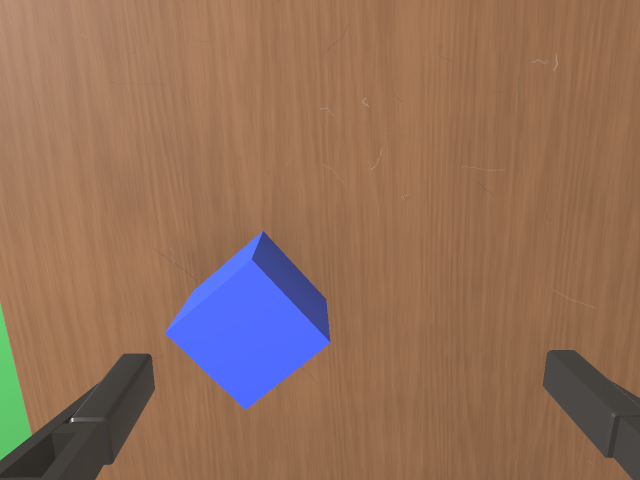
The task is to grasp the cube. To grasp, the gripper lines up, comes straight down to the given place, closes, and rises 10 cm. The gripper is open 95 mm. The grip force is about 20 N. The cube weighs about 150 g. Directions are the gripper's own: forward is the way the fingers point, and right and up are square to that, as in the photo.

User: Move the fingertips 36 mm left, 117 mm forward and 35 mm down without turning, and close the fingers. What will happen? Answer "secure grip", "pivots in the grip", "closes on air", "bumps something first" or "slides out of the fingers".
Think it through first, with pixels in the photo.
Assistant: Open fingertips: (162, 312) and (350, 311)
Their height above the table: 36 mm
Way in: clear.
The fingers overlap it by 19 mm from their tips.
Width at the pads: 73 mm
Once gripped, the pads press on it about 15° from head-on.
Weight: about 150 g
Center of mass: (254, 314), 5 mm horizontally from the middle of where it's gripped
The pads can hold that.
Answer: secure grip

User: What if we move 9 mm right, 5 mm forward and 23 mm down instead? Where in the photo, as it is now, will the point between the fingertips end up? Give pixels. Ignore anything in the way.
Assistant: (379, 438)

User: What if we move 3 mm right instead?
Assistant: (362, 370)

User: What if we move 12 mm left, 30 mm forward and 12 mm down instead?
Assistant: (304, 356)

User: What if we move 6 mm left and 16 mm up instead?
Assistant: (325, 310)

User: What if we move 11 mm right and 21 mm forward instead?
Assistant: (383, 332)

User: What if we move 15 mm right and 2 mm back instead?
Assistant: (414, 373)
